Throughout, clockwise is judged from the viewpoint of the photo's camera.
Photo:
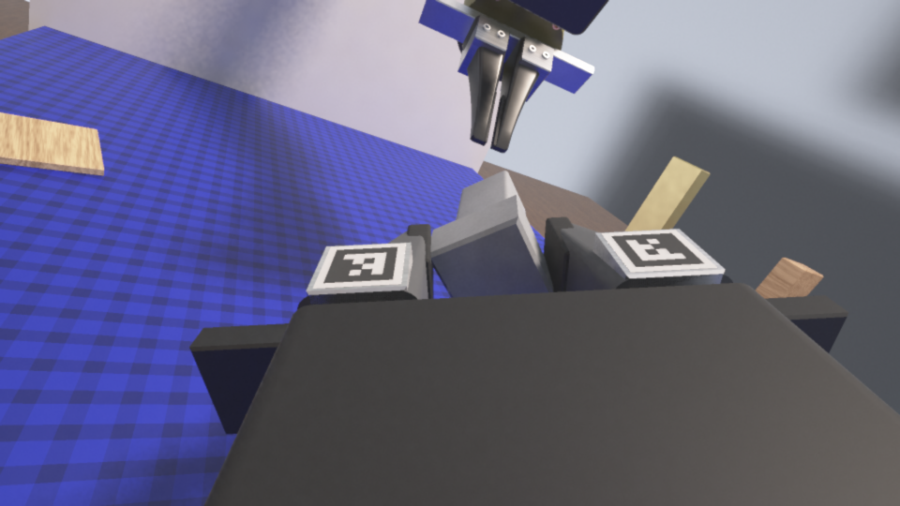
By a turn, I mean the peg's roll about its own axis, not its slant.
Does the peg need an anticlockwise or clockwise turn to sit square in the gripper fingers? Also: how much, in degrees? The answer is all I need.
25 deg clockwise

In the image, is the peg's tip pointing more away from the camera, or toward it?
Away

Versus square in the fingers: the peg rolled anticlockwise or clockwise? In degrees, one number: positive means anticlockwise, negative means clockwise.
25
